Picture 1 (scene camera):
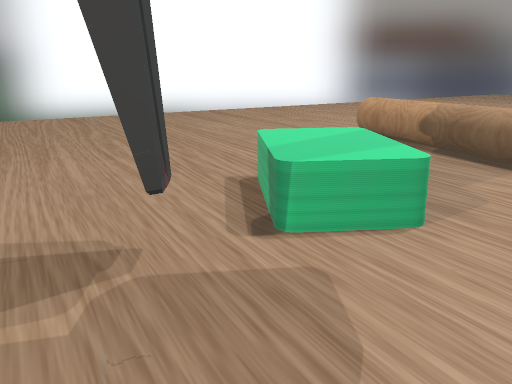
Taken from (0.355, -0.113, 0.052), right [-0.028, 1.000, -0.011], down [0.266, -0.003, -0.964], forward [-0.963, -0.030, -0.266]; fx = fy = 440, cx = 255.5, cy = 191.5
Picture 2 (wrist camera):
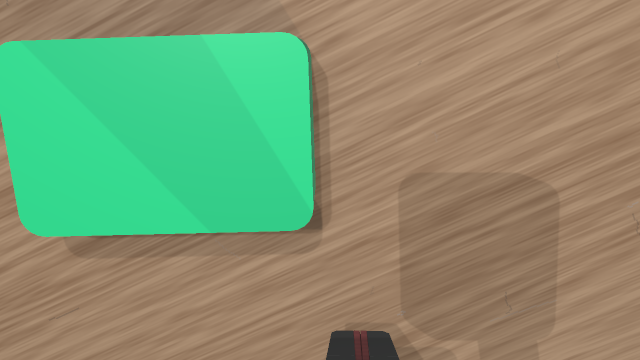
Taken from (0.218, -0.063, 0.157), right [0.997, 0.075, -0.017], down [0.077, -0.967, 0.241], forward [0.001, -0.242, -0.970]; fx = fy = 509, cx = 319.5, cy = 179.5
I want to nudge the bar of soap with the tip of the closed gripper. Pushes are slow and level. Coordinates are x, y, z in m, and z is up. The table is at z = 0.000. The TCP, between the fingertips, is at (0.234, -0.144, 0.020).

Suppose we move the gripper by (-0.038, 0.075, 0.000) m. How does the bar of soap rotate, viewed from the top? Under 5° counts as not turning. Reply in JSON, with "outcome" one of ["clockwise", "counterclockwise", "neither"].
{"outcome": "counterclockwise"}

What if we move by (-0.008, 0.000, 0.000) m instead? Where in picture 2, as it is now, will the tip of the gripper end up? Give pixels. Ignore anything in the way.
(334, 333)
